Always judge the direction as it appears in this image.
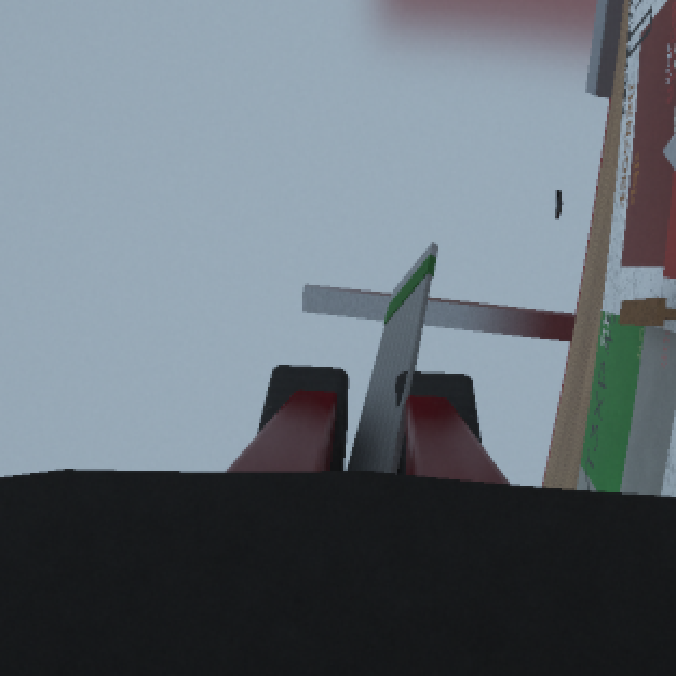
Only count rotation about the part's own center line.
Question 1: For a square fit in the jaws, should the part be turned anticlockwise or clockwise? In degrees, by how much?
31° anticlockwise
